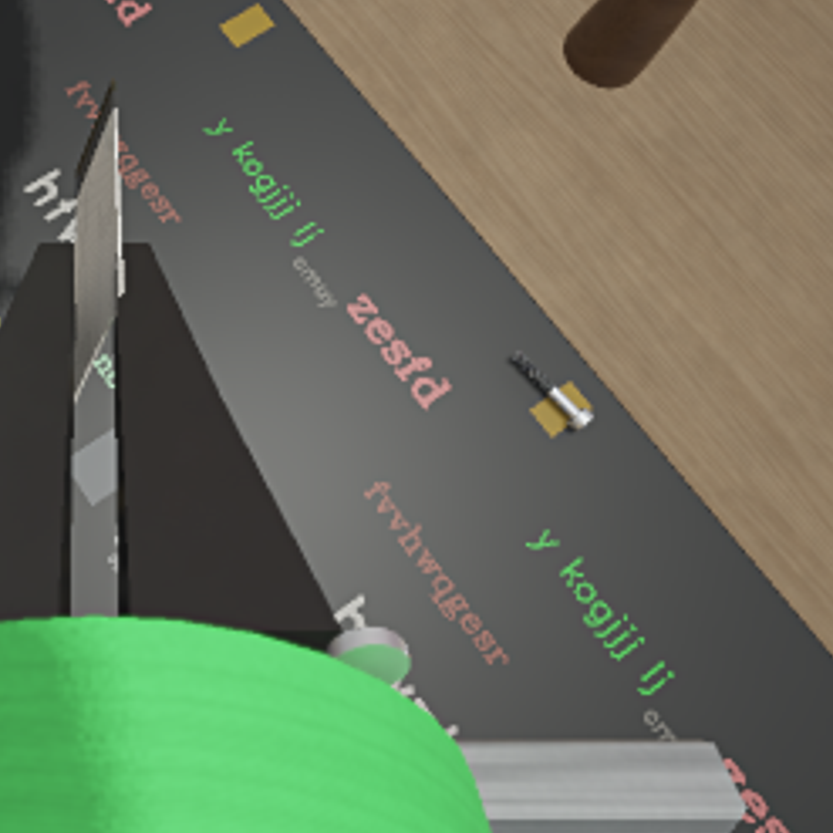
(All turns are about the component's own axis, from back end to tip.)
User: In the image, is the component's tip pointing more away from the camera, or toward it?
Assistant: Away
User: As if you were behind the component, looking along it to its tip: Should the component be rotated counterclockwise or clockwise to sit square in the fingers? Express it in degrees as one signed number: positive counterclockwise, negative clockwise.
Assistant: +20
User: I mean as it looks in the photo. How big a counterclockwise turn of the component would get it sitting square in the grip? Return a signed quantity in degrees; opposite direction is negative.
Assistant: +20
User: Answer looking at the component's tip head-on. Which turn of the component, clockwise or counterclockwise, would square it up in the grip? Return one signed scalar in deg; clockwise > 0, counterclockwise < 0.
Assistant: +20
